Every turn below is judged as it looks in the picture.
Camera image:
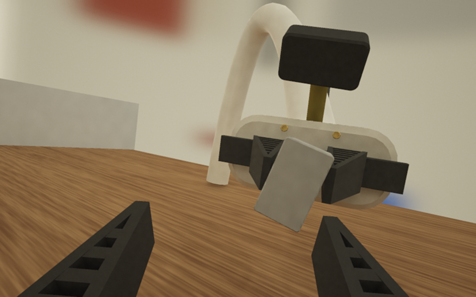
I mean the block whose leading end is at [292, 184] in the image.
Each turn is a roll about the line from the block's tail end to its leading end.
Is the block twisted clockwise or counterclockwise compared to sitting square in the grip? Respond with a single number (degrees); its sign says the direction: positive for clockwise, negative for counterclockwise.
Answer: 15
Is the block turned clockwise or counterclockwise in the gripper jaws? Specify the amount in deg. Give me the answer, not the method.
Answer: 15° clockwise
